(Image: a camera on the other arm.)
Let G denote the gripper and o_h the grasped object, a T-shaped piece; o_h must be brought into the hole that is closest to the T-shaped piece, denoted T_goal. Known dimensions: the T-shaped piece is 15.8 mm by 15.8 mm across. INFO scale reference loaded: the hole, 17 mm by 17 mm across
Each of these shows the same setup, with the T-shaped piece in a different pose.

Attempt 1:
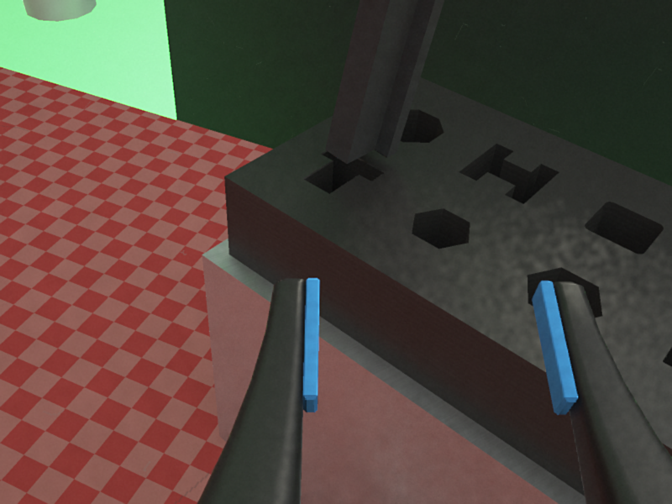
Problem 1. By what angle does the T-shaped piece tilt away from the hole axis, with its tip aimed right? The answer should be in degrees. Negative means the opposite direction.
-8
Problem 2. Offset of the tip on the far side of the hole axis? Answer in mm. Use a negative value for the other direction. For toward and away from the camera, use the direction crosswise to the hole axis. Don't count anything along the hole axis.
5.0
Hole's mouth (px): [338, 171]
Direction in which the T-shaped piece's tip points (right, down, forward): [-0.20, 0.73, 0.65]

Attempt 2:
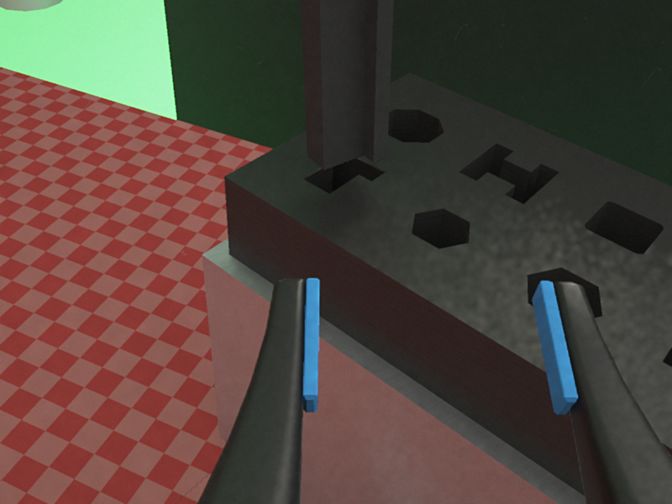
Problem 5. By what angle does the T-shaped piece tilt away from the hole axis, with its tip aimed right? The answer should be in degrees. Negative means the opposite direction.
4
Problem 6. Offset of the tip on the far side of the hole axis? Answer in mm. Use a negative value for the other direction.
-4.0
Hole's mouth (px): [338, 171]
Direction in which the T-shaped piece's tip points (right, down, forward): [0.01, 0.78, 0.63]

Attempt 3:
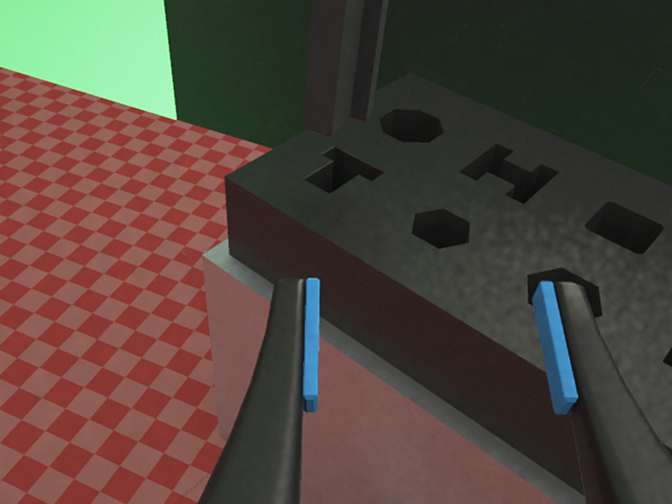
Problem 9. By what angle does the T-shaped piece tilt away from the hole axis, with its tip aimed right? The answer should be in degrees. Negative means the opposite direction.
-2
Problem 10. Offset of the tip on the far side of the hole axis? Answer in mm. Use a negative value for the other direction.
-1.9
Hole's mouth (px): [338, 171]
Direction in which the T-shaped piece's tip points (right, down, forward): [-0.10, 0.78, 0.62]

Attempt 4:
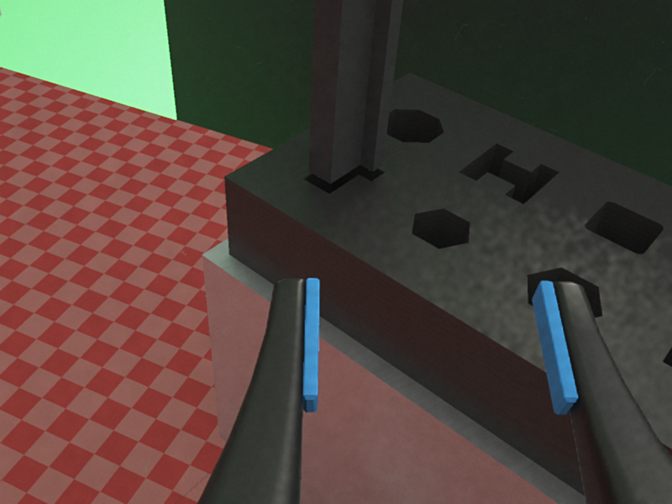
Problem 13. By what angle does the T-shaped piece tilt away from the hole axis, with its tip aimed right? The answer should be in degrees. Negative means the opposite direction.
0
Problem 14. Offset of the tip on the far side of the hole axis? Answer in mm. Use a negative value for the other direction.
0.0
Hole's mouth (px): [338, 171]
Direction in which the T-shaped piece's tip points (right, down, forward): [-0.06, 0.74, 0.67]
